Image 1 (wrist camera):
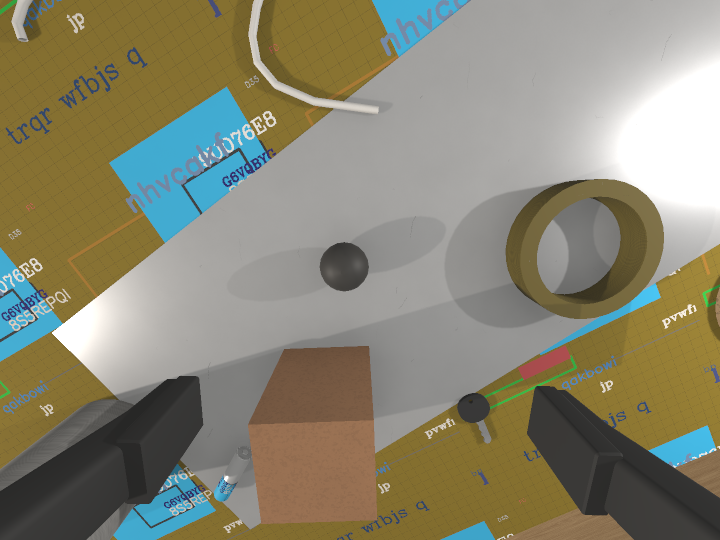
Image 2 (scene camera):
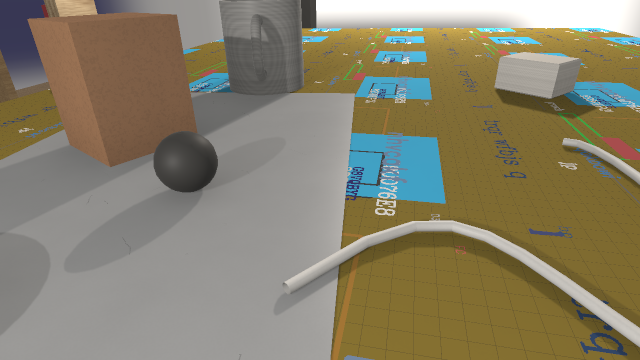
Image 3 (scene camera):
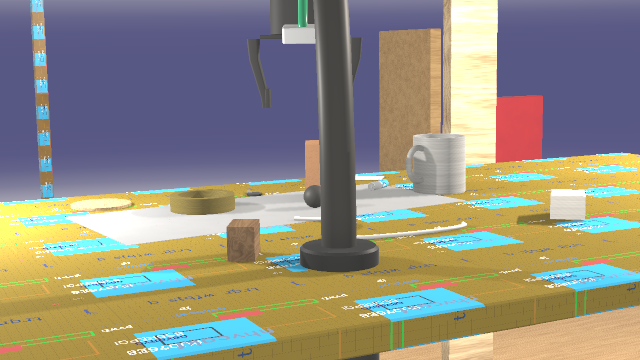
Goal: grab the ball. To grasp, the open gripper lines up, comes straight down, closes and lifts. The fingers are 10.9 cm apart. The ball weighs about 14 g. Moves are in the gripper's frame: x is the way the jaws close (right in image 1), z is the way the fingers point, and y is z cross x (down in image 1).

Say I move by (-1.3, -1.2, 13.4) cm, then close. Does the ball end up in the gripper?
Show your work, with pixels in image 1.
Open fingertips: (269, 271) and (421, 275)
Their height above the table: 1.9 cm
Way in: clear.
The fingers overlap it by 1.6 cm from their tips.
Width at the pads: 3.4 cm
Once gripped, the pads press on it about 10° from head-on.
Weight: about 14 g
Center of mass: (344, 266), 0.5 cm horizontally from the middle of where it's gripped
The pads can hold that.
Answer: Yes

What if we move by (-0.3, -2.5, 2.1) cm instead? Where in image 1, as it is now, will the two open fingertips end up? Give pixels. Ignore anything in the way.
(215, 307) and (505, 315)

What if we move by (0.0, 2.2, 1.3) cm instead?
(222, 428) and (504, 436)

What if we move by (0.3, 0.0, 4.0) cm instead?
(250, 346) and (492, 353)

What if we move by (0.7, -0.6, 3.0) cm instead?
(251, 344) and (513, 352)

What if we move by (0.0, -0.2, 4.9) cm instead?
(249, 334) and (478, 341)

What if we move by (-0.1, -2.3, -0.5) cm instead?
(184, 344) and (544, 354)

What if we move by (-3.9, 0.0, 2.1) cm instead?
(126, 365) and (405, 373)
